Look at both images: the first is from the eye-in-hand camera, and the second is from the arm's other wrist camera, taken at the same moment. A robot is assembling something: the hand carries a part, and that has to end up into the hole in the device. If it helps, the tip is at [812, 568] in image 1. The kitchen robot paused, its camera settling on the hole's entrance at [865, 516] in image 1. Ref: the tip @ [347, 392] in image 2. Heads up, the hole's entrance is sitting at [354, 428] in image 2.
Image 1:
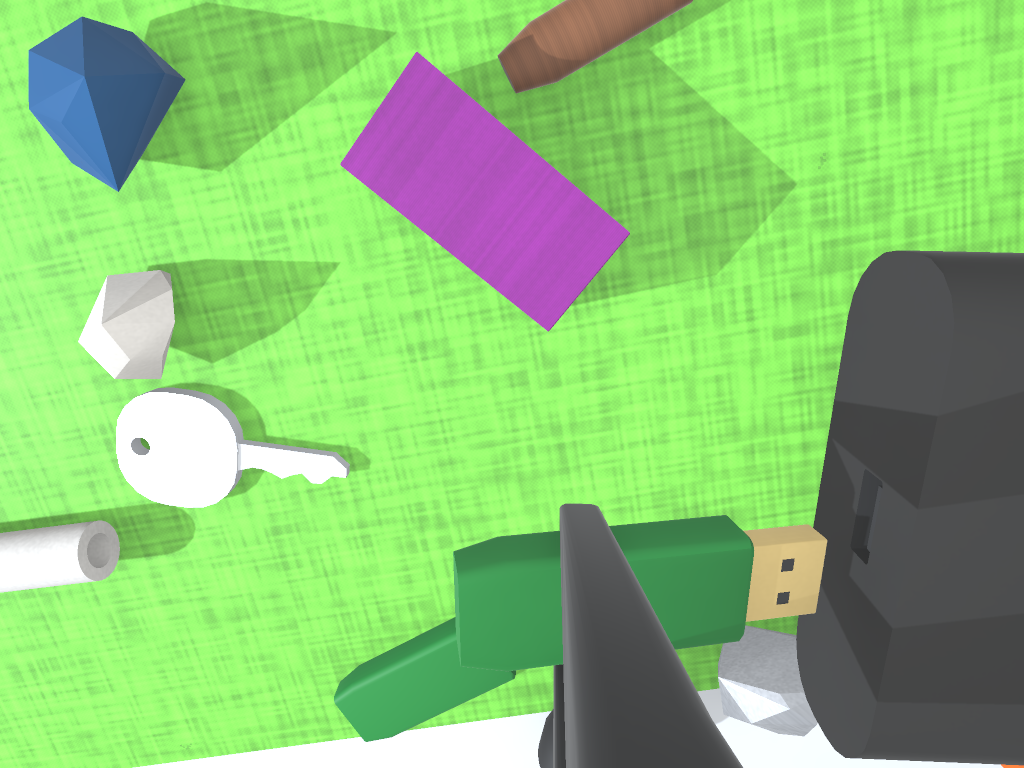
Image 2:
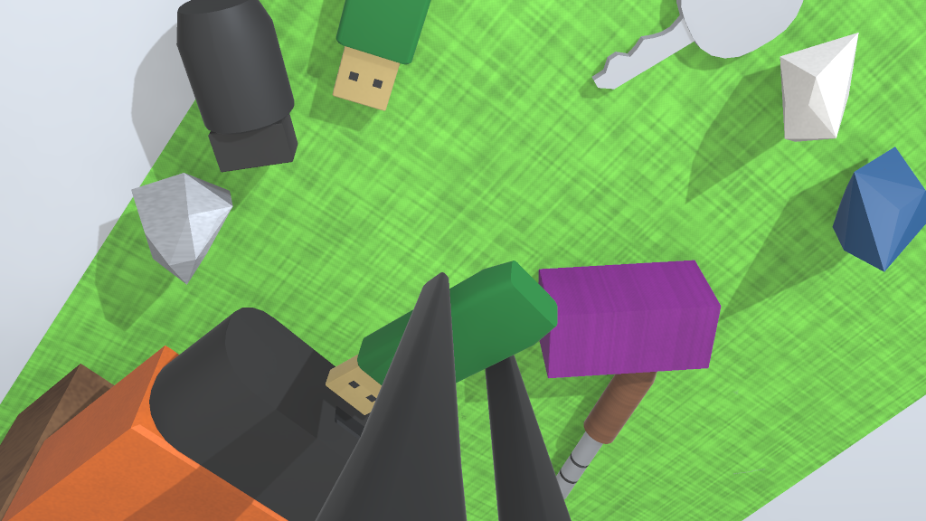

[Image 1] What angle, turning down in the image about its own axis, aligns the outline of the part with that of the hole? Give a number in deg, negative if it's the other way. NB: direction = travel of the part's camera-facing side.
-1
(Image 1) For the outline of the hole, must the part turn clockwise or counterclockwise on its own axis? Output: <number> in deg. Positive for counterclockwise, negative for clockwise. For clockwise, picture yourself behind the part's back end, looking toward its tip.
+1
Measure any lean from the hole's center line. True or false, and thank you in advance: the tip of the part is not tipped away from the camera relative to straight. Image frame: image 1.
False
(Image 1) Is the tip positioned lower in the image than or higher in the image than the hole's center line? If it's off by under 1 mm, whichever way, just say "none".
Lower
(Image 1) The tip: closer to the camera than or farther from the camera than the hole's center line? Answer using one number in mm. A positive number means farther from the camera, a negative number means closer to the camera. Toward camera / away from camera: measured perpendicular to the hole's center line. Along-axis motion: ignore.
+4
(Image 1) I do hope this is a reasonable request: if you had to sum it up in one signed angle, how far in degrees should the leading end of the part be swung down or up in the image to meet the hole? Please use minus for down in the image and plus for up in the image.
-7°
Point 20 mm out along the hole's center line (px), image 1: [720, 511]
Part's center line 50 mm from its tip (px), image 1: [463, 607]
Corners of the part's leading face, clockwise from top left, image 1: [808, 523], [829, 539], [816, 614], [798, 595]
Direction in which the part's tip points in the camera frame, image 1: [0.99, -0.06, 0.16]
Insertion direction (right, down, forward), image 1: [1.00, 0.03, -0.03]
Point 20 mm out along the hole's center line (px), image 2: [422, 383]
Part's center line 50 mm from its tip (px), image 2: [531, 295]
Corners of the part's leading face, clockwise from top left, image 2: [329, 369], [368, 400], [364, 416], [324, 385]
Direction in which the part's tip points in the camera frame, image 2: [-0.75, 0.44, 0.49]
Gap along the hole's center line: 6 mm
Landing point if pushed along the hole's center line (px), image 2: [327, 406]
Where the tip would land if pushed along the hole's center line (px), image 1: [854, 569]
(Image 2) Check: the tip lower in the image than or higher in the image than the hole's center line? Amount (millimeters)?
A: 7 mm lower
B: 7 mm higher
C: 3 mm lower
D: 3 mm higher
B
